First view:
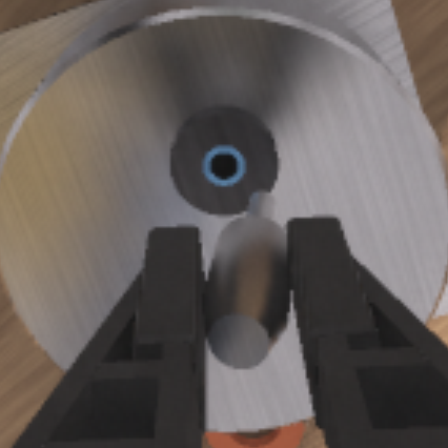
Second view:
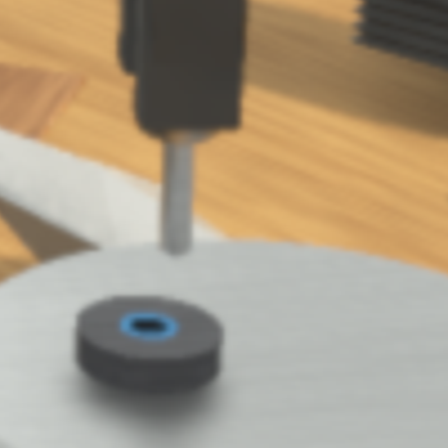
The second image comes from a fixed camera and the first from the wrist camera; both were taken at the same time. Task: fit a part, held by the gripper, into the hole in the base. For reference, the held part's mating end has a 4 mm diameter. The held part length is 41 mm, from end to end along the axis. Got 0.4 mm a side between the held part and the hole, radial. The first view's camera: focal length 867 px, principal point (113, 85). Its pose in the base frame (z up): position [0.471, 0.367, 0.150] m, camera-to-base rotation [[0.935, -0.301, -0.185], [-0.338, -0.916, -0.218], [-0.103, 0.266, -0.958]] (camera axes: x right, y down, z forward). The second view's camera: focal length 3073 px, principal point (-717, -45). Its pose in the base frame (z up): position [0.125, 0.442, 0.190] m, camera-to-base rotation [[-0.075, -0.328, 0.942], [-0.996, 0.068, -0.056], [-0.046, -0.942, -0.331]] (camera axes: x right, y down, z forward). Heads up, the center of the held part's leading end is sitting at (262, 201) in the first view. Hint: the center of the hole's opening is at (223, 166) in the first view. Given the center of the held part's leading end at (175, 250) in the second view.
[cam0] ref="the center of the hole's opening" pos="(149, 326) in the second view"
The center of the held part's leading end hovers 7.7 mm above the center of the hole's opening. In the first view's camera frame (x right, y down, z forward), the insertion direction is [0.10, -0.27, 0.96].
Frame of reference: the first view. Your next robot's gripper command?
Tilt the part's back end 7° right and 2° to the far side, pivoting on its tip. Move the part 0.0054 m left and 0.0034 m to the near side. Then push it straight in.
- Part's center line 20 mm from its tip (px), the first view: (253, 257)
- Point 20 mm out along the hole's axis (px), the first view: (226, 217)
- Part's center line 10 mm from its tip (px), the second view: (177, 180)
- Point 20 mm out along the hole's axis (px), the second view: (156, 176)
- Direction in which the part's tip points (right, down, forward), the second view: [0.10, 0.90, 0.43]
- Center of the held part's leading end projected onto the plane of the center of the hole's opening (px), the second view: (171, 307)
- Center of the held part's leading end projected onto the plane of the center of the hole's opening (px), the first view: (259, 182)
